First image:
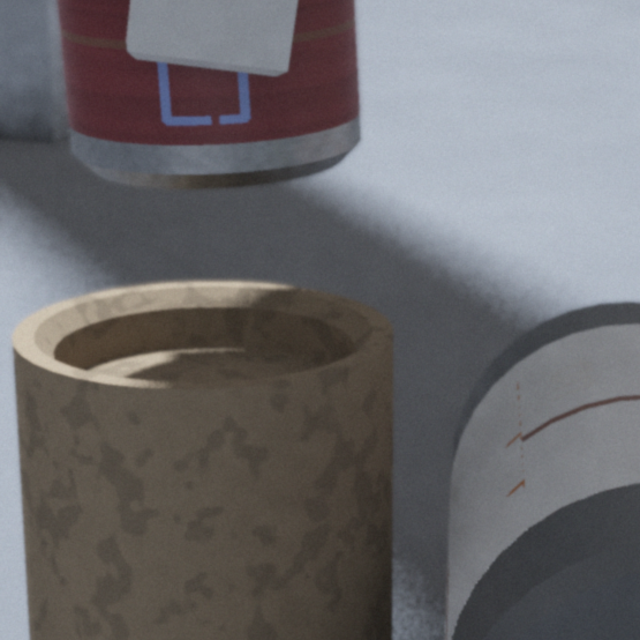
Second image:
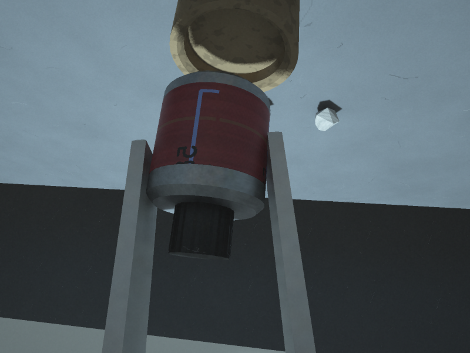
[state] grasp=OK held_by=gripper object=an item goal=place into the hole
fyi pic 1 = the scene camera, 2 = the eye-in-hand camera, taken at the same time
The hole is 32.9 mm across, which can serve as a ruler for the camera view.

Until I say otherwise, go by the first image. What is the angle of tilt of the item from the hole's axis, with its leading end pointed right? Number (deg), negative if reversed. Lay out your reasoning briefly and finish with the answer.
Leading end at [219, 160]
10 mm back along its center line: [213, 69]
If it were straight, that would be at [217, 68]
The difference has a component of 4.3 px left
At about 9.43 px/mm, that's 4.3 / 9.43 = 0.5 mm
Its back end leans asin(0.5 / 10) = 3° that way, so its leading end points right
Answer: 3
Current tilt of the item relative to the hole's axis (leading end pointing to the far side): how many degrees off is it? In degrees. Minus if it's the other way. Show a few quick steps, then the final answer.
If it were straight, the item would be seen about 78° from end-on
It's seen about 78° from end-on
Its back end leans 78 - 78 = 0°
Answer: 0
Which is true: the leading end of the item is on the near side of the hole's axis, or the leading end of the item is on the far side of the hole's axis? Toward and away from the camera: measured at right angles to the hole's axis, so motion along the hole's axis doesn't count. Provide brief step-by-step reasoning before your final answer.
The first image: leading end at [219, 160], hole at [205, 330]
The second image: leading end at [218, 99], hole at [233, 56]
Let g be the gap along the axis, d the offset away from the first image's camera, and s the offset to the right in the first image
s ≈ 2.0 mm
In the first image it looks 18.5 mm out along the axis: 0.96 g + 0.28 d = 18.5
In the second image it looks -3.1 mm across the axis (right is positive): -1.0 d - 0.06 s = -3.1
Solving: g = 18.4 mm, d = 3.0 mm
Answer: Far side
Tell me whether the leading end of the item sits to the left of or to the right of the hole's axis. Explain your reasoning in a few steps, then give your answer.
Leading end at [219, 160], hole at [205, 330]
Gap along the axis ≈ 18.5 mm
Pushed straight in, it lands at [223, 322]
Its miss has a component of 17.9 px right
Scale that way ≈ 9.12 px/mm
Offset = 17.9 / 9.12 = 2.0 mm
Answer: Right
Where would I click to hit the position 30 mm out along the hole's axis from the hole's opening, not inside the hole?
[198, 59]
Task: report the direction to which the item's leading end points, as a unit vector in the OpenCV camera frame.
[0.01, 0.94, 0.33]
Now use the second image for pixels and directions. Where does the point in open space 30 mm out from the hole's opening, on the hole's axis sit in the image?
[223, 138]
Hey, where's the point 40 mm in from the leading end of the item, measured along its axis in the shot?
[201, 234]
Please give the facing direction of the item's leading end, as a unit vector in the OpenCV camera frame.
[0.09, -0.94, 0.33]
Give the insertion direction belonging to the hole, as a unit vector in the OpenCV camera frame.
[0.09, -0.92, 0.37]
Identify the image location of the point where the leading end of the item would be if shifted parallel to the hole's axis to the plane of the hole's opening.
[224, 51]
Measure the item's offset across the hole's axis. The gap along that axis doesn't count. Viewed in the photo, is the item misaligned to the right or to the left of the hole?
Left
